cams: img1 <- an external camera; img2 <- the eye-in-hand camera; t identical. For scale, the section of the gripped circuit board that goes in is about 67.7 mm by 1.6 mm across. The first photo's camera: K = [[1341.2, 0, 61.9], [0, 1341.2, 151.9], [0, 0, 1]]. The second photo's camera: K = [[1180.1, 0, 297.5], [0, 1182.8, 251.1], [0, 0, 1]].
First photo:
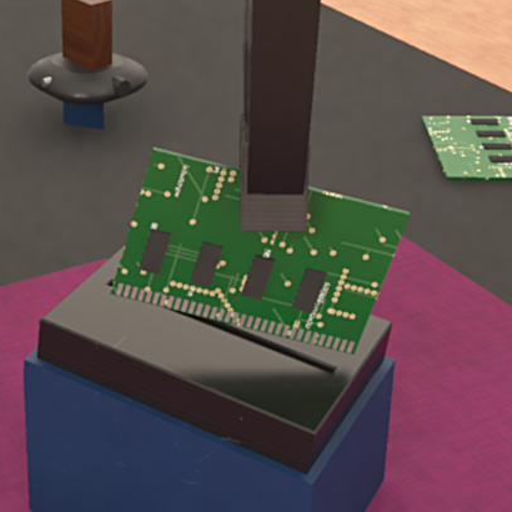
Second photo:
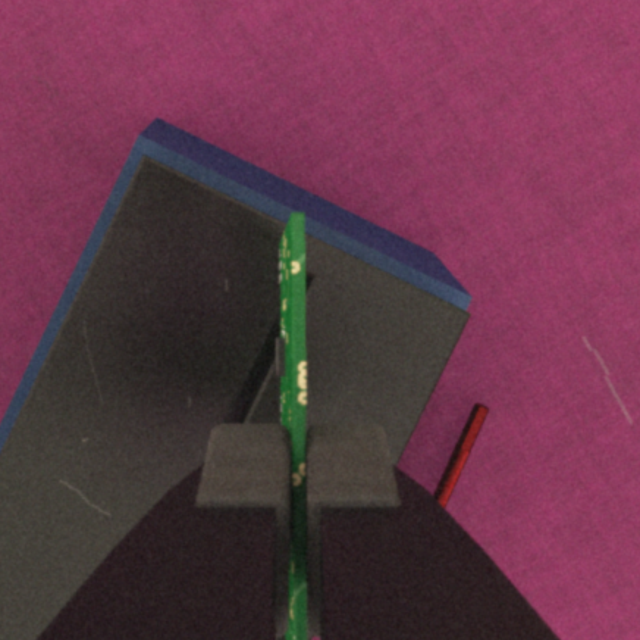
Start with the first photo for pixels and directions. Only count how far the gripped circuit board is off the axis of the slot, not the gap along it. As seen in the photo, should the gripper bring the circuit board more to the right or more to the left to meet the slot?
It should bring it more to the left.
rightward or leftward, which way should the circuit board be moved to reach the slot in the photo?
leftward
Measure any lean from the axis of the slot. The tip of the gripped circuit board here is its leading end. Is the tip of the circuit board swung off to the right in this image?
No.
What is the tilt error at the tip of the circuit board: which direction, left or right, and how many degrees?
Left, 8.5°
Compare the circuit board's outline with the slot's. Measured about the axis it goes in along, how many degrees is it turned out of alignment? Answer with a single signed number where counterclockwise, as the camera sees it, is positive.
+25.8 degrees
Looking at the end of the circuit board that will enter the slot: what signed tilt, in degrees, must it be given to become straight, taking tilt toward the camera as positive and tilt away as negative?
-3.7°
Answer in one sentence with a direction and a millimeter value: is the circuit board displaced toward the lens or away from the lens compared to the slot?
It is displaced 11 mm toward the lens.
